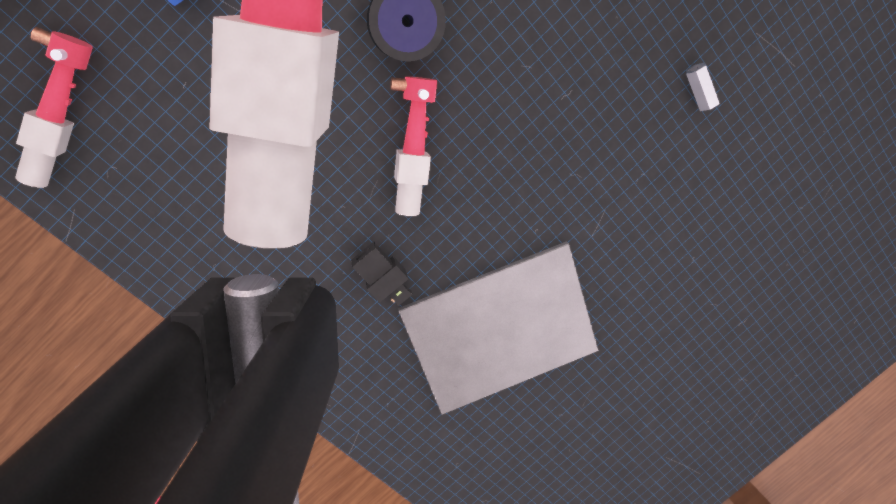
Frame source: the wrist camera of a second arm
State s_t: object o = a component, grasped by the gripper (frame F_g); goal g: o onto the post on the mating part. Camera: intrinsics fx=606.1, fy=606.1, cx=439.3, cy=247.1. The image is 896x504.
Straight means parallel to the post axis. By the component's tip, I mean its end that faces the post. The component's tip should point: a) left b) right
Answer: b

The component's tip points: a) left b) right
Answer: a

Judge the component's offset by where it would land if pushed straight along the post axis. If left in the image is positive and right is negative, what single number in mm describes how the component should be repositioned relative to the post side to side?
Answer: +3.8 mm

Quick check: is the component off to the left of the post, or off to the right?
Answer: It's off to the right.

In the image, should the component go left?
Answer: Yes

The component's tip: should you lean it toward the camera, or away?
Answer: toward

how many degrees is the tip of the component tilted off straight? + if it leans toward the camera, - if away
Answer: -6°

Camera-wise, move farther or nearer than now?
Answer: Nearer
